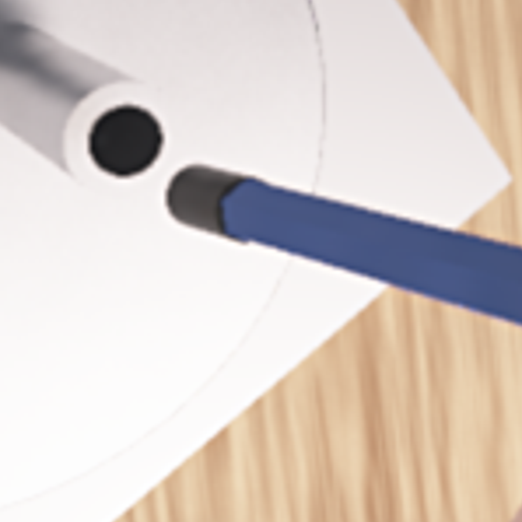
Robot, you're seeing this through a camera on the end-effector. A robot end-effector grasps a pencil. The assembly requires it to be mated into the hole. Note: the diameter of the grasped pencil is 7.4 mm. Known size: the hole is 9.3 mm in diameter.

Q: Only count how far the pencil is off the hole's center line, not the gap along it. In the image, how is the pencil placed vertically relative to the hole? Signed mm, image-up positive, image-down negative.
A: -2 mm
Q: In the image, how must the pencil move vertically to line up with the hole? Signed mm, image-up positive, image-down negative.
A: +2 mm
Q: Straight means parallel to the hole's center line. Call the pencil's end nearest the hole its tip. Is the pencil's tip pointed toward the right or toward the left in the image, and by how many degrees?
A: Toward the left, 7°
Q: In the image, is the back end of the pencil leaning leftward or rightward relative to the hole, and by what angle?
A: Rightward, 7°
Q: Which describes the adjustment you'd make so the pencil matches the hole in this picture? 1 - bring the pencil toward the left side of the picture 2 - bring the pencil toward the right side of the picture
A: 1
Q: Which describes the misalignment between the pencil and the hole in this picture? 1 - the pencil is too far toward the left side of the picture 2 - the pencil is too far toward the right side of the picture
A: 2
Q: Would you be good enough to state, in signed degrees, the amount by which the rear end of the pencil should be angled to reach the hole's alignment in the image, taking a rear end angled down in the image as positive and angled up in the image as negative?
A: +4°
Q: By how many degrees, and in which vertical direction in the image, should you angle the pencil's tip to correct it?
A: 4° up
